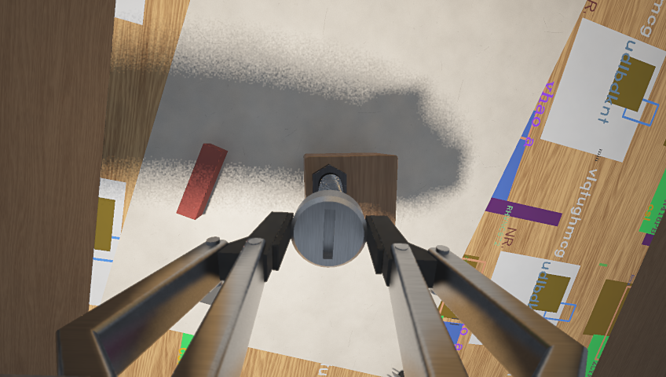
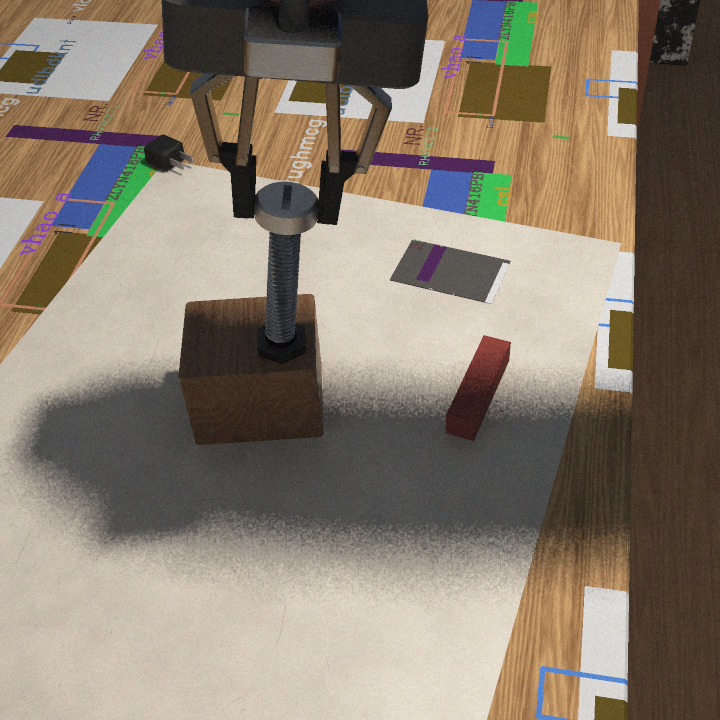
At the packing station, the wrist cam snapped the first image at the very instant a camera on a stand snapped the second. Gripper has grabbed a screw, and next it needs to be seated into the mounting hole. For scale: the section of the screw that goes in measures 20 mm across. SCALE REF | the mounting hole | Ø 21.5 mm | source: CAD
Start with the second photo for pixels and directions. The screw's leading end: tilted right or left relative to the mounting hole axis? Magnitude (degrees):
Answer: left, 8°
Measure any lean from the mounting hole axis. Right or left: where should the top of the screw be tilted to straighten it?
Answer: left
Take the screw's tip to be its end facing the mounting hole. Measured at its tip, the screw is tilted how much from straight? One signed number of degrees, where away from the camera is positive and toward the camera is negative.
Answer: -3°
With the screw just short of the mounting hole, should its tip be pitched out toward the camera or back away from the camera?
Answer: Back away from the camera
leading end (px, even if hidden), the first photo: [330, 184]
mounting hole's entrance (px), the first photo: [330, 184]
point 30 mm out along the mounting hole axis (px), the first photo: [334, 190]
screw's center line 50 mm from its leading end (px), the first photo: [330, 200]
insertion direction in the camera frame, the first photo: [-0.14, -0.18, 0.97]
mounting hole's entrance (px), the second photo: [281, 336]
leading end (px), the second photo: [280, 333]
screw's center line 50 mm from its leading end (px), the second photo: [283, 274]
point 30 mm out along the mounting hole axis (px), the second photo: [276, 303]
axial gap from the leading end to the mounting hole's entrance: 2.6 mm
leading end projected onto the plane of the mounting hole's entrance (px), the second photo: [280, 336]
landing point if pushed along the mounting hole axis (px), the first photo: [330, 184]
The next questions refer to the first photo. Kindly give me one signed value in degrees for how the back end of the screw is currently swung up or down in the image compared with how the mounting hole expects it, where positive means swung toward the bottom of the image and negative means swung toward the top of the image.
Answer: +4°
